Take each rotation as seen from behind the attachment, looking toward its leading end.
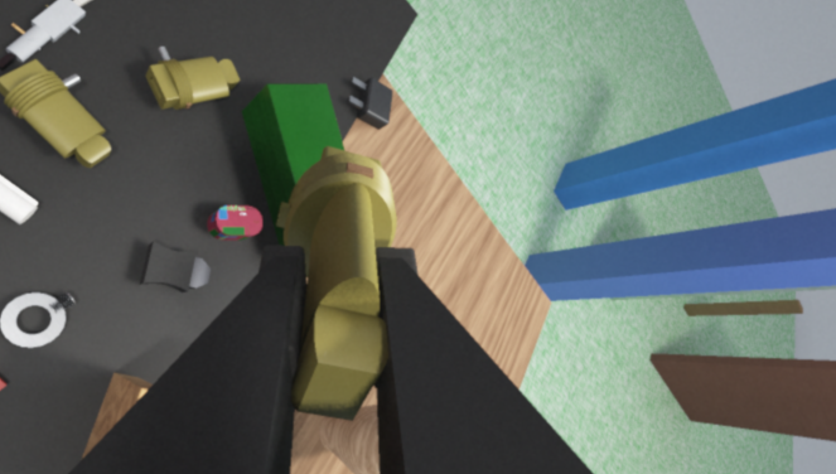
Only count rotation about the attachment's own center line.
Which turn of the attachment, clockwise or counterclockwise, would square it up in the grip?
Counterclockwise

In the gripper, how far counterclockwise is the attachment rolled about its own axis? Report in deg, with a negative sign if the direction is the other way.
-15
